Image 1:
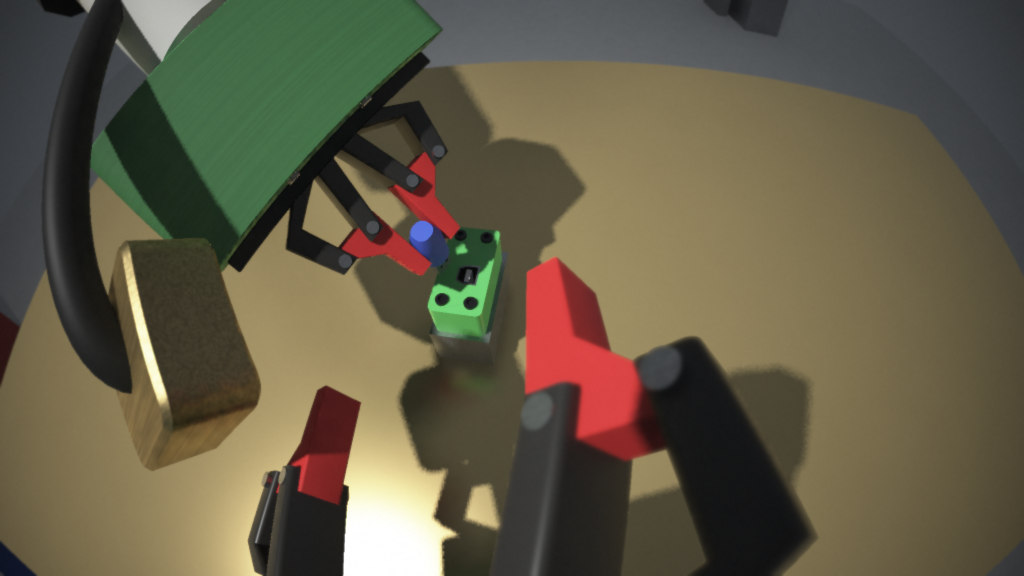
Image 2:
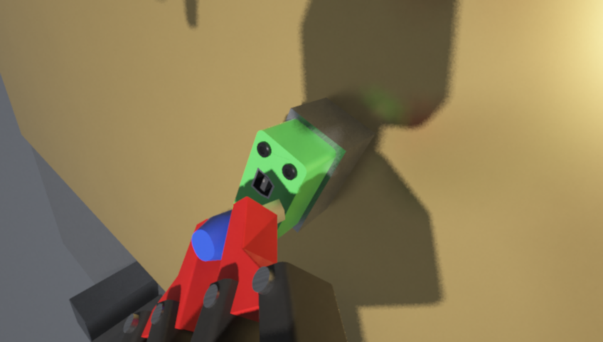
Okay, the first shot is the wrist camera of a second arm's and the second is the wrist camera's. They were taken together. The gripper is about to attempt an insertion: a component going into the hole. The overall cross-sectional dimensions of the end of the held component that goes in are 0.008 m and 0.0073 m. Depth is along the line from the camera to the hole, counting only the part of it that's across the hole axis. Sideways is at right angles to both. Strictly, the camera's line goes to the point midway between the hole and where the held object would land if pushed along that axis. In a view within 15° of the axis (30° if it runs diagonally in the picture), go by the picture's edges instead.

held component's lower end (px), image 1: [440, 264]
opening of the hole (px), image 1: [467, 274]
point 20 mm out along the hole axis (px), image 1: [461, 246]
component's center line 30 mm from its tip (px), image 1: [423, 234]
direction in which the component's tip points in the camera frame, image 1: [0.05, 0.31, 0.95]
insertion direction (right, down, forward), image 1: [0.04, 0.53, 0.84]
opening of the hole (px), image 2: [262, 184]
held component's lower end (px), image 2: [275, 212]
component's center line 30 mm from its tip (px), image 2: [210, 241]
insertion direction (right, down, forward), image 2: [0.59, -0.34, 0.73]
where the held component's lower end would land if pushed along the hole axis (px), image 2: [284, 206]
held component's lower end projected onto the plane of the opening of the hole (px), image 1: [442, 270]
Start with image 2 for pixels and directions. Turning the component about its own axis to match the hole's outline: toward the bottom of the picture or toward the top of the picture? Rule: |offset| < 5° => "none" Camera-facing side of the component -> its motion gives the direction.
up
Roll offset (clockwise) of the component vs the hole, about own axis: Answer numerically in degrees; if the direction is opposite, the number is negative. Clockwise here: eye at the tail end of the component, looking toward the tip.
26
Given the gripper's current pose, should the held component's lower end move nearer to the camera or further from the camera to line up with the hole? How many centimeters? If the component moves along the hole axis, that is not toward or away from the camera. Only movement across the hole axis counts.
further, 0.43 cm
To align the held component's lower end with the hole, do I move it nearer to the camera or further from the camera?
further
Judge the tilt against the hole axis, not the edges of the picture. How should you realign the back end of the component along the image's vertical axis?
Tilt it down
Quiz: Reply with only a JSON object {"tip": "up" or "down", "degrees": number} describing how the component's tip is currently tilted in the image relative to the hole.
{"tip": "down", "degrees": 7}
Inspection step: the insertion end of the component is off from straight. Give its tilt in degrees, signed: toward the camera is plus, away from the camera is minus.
-12°
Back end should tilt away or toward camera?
away
